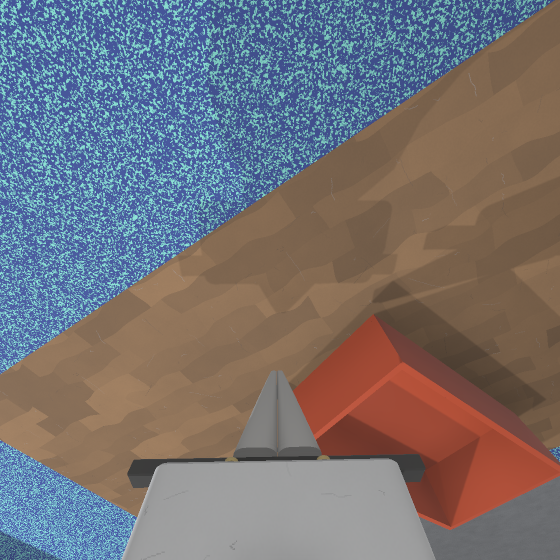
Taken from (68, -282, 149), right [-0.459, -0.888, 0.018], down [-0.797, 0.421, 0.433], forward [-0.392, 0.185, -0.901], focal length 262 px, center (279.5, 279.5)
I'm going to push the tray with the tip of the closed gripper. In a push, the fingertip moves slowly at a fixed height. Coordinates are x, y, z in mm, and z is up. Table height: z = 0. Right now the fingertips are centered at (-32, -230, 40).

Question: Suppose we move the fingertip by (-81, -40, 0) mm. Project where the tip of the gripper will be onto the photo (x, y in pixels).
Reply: (388, 435)

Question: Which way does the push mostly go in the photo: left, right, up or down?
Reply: right

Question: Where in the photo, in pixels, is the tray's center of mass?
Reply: (411, 424)

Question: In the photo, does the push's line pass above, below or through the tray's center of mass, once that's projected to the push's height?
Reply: Through it

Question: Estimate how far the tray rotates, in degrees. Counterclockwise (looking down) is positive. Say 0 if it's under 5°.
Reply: 0

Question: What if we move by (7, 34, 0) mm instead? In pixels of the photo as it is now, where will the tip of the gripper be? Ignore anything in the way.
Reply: (219, 389)

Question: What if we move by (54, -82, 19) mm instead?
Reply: (410, 236)

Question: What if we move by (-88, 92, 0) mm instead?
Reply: (222, 495)

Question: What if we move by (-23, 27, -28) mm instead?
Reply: (258, 380)
